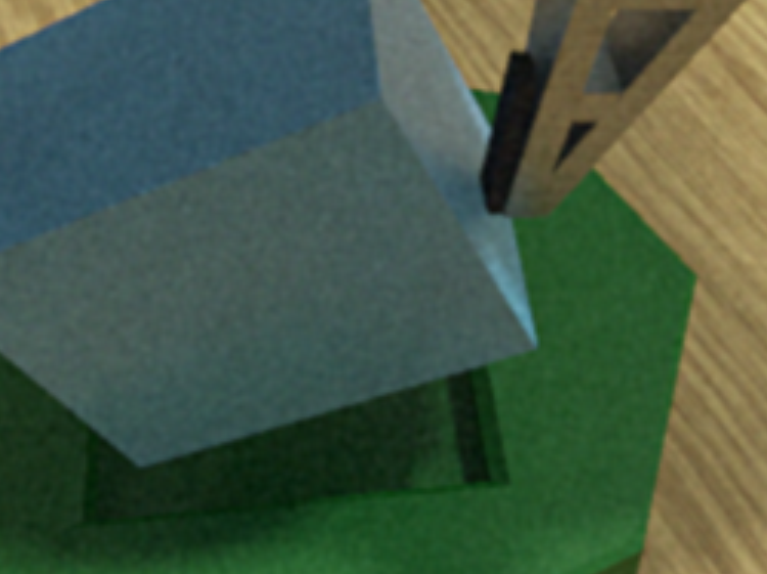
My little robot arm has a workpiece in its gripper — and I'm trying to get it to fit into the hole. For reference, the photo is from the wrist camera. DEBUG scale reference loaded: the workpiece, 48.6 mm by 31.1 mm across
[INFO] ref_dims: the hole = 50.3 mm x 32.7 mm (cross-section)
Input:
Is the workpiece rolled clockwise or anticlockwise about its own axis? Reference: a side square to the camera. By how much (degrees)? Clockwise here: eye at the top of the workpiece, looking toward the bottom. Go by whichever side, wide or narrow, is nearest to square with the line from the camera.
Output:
Clockwise, 27 degrees

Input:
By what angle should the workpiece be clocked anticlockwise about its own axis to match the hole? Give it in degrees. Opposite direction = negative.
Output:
1

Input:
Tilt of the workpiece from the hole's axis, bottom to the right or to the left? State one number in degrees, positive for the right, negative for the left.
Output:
20

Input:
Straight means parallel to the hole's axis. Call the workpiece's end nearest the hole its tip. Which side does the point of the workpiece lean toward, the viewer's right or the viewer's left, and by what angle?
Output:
The viewer's right, 20°
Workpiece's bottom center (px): [318, 302]
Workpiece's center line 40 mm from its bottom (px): [138, 83]
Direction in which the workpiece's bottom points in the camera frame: [0.50, 0.54, 0.68]
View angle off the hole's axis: 35 degrees
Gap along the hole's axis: 15.0 mm
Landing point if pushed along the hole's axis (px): [329, 373]
